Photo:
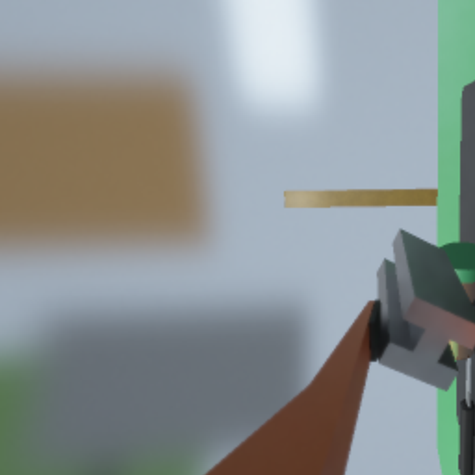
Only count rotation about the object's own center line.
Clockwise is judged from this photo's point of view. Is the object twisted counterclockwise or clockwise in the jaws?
Clockwise
